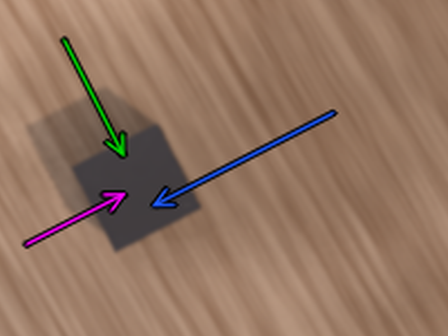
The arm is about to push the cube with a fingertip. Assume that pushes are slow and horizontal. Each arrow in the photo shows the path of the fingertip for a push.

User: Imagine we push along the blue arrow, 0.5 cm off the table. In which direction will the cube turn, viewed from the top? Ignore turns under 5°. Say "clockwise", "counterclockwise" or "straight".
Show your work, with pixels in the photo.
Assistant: The push goes from (333, 112) to (154, 205).
In the photo, it goes mostly left.
The center of mass is at (139, 186).
The push's line passes below the center of mass.
Pushing left, below the center of mass, turns it clockwise.
Answer: clockwise
